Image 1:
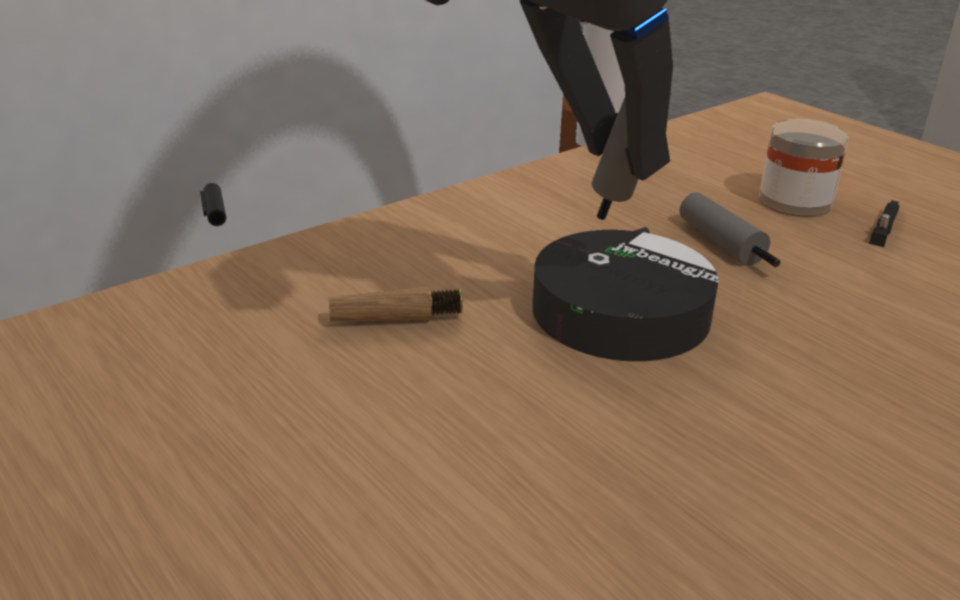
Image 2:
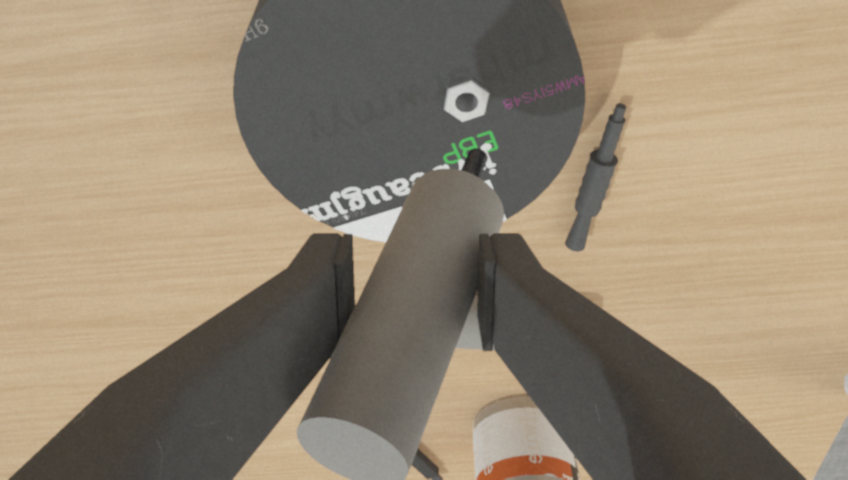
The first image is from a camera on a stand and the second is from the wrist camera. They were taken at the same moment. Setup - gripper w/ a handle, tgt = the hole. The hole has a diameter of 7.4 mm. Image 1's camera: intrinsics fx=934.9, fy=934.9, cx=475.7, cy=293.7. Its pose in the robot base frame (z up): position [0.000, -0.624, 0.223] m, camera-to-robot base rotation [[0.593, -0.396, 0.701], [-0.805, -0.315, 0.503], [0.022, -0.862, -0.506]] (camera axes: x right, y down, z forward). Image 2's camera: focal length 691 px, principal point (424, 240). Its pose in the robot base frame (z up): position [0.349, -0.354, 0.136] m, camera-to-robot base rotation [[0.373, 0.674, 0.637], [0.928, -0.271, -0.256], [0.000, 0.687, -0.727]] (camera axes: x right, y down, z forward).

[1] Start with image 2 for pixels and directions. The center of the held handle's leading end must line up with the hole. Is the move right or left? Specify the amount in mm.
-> 2 mm left
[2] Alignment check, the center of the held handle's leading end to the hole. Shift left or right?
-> left
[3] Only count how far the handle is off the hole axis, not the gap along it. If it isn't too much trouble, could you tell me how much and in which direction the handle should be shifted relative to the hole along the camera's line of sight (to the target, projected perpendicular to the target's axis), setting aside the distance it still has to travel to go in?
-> 1 mm toward the camera
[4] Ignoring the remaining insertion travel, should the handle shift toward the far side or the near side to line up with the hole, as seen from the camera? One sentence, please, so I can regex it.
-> It should shift toward the near side.
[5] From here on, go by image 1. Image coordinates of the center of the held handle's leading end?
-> (601, 216)
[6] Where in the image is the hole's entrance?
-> (598, 258)
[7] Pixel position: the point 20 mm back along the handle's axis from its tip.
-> (610, 191)
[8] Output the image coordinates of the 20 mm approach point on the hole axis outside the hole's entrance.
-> (601, 229)
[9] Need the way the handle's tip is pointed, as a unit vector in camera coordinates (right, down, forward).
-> [-0.20, 0.69, 0.69]
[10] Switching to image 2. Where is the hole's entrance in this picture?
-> (466, 102)
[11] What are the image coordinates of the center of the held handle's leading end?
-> (478, 156)
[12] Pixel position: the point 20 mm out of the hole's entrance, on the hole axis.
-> (469, 139)
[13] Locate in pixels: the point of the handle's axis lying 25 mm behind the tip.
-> (454, 212)
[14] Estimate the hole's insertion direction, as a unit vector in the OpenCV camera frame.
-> [0.00, -0.69, 0.73]
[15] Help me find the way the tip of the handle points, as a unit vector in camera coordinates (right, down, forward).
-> [0.30, -0.67, 0.68]
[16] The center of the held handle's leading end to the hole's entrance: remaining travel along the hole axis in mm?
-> 27 mm
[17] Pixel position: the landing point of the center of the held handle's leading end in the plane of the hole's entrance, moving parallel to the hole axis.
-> (473, 103)
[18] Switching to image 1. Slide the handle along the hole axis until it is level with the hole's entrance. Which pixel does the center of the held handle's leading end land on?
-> (597, 256)
